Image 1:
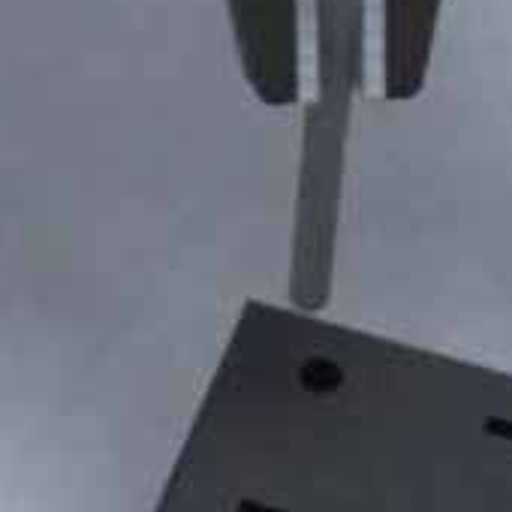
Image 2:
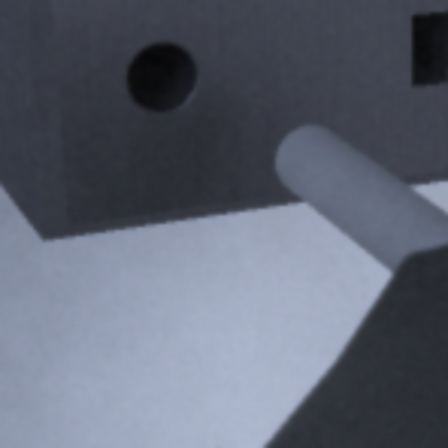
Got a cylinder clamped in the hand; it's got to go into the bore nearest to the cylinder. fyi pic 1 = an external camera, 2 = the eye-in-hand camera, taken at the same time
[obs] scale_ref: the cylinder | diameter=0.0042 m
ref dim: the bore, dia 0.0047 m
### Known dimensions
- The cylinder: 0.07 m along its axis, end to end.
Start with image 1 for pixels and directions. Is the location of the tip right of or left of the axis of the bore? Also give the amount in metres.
left, 0.0020 m
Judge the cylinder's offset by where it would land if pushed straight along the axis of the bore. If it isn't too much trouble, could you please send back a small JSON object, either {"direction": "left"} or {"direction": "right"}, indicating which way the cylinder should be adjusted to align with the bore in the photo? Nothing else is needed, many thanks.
{"direction": "right"}
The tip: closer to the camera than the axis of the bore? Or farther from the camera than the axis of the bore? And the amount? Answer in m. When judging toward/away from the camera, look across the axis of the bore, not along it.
closer, 0.0033 m
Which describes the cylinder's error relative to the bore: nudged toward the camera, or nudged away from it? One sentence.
It's nudged toward the camera.
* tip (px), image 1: (308, 296)
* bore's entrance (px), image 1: (320, 375)
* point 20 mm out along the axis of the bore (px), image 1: (334, 249)
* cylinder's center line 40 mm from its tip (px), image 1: (337, 15)
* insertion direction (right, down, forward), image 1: [-0.02, 0.62, 0.78]
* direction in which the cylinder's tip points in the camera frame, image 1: [-0.02, 0.62, 0.78]
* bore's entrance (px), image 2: (163, 78)
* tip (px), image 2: (309, 159)
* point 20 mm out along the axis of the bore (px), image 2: (272, 166)
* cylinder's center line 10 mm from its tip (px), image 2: (378, 212)
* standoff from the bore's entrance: 0.0163 m
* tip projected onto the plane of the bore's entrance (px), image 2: (217, 89)
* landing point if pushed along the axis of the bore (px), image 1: (298, 397)
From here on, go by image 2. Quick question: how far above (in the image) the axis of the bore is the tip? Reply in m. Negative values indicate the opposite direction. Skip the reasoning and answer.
-0.0013
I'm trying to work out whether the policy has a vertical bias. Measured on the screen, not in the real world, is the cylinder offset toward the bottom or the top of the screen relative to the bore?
Bottom
